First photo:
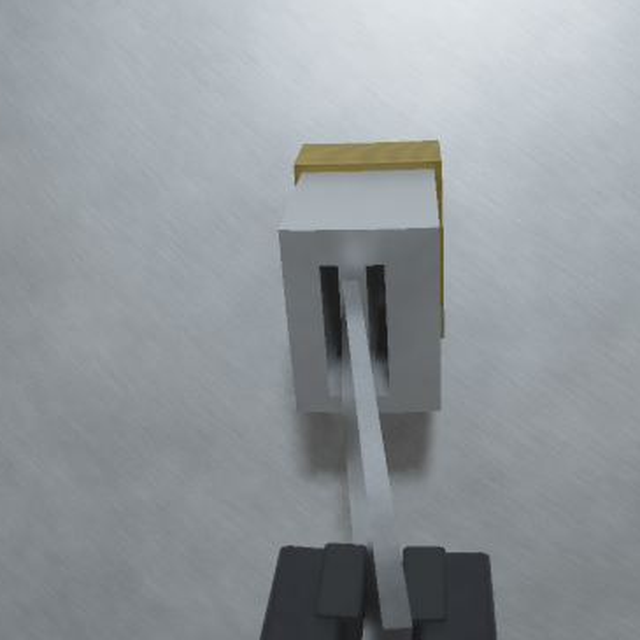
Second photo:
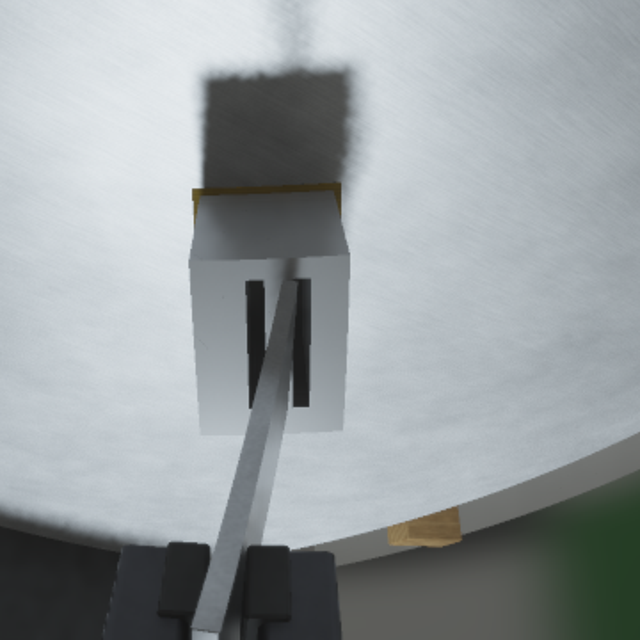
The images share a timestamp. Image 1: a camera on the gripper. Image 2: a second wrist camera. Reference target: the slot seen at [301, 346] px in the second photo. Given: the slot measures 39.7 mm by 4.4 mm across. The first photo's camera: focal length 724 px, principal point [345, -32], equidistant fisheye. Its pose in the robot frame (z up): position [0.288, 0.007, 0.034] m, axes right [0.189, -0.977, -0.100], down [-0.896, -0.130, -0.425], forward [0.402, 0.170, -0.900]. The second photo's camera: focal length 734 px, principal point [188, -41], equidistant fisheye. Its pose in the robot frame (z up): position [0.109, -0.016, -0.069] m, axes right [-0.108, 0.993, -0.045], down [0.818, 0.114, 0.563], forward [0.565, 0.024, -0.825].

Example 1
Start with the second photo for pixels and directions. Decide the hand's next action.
Tilt the held panel's tail end 8° right, pivoting on its tip. Roll it 3° counterclockwise, as seen from its tail end. Shift the held panel 4 mm right and 2 mm away from the camera. Then slide it straight in.
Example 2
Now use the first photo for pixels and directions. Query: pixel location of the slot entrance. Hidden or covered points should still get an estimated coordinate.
[333, 334]
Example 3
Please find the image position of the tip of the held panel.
[349, 347]
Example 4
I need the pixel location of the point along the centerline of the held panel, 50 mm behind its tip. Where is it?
[365, 490]
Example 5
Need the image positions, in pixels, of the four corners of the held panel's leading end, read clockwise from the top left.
[342, 280], [357, 279], [355, 407], [341, 407]
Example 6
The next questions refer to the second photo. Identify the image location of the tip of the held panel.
[285, 348]
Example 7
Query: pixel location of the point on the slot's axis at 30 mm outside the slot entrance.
[308, 424]
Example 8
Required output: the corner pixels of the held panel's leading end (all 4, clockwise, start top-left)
[282, 279], [298, 281], [287, 409], [273, 408]
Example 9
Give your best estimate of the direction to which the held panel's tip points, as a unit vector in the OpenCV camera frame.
[0.22, -0.08, 0.97]
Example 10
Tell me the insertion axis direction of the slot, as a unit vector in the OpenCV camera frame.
[0.08, -0.08, 0.99]
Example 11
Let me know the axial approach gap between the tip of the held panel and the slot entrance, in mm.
3 mm
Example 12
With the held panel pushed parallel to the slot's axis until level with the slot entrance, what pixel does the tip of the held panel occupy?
[285, 341]
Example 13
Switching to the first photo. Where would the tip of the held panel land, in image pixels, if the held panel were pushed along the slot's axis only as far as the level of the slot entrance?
[350, 340]
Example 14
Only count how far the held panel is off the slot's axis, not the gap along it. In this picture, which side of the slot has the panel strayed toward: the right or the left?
It has strayed toward the right.
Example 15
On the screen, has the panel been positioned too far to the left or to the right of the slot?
It has been positioned too far to the right.
